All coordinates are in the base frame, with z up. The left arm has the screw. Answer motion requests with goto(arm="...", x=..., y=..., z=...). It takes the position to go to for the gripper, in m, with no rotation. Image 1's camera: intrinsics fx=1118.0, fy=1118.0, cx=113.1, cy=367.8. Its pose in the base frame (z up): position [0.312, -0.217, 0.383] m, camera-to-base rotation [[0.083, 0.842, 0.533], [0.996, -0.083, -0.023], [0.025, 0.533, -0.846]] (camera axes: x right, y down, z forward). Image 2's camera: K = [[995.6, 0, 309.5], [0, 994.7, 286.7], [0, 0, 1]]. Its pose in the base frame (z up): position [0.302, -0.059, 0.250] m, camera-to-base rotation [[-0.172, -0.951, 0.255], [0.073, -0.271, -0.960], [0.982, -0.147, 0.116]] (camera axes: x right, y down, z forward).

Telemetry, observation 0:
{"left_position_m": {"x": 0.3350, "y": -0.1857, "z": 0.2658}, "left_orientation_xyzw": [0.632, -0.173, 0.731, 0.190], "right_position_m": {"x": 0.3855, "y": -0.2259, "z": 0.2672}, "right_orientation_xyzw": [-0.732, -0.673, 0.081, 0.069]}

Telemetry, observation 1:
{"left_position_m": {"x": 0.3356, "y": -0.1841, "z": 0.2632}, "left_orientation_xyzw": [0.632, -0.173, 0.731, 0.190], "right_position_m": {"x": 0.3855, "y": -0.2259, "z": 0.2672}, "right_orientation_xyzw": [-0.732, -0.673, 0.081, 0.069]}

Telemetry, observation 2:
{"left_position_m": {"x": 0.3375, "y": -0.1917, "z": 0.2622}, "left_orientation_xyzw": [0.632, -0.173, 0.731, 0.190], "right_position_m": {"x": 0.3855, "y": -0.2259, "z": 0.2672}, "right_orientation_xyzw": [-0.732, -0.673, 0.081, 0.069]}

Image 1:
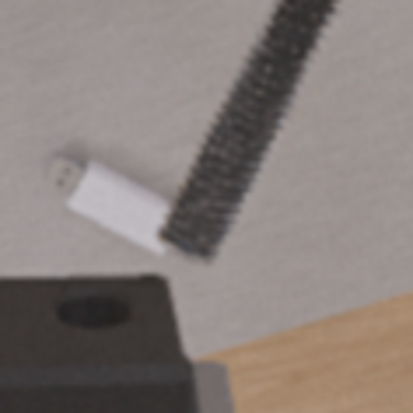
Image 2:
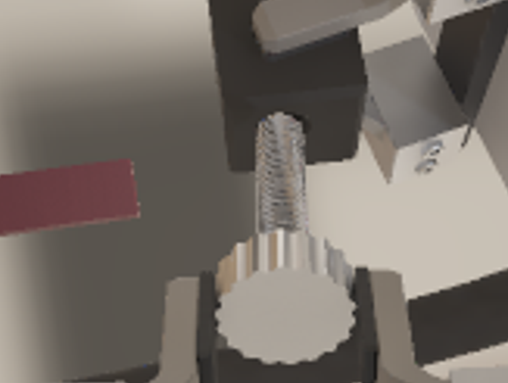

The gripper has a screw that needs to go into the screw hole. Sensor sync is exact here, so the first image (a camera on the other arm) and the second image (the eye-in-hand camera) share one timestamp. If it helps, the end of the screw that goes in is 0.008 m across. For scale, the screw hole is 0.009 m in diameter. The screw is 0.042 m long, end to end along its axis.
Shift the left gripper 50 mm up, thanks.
goto(arm="left", x=0.3375, y=-0.1917, z=0.3122)
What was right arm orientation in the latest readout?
[-0.732, -0.673, 0.081, 0.069]
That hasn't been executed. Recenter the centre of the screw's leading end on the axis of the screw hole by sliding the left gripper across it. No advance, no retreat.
goto(arm="left", x=0.3366, y=-0.2020, z=0.2640)
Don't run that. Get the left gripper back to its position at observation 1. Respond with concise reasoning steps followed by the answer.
Now at {"x": 0.3375, "y": -0.1917, "z": 0.2622}
Move by {"x": -0.0019, "y": 0.0076, "z": 0.0010}
x: 0.3375 - 0.0019 = 0.3356
y: -0.1917 + 0.0076 = -0.1841
z: 0.2622 + 0.0010 = 0.2632
=> goto(arm="left", x=0.3356, y=-0.1841, z=0.2632)
